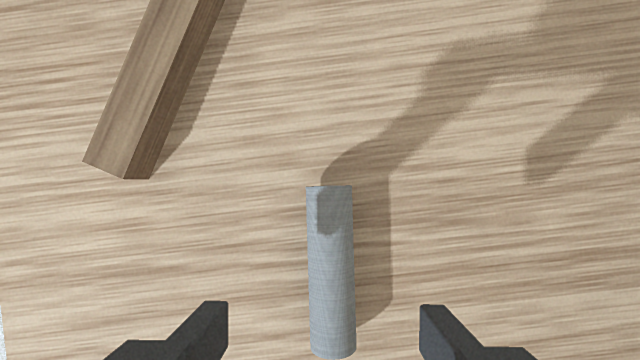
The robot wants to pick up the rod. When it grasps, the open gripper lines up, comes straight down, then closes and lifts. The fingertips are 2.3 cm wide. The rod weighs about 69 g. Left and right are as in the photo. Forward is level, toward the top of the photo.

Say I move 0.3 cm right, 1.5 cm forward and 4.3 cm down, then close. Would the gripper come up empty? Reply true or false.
true
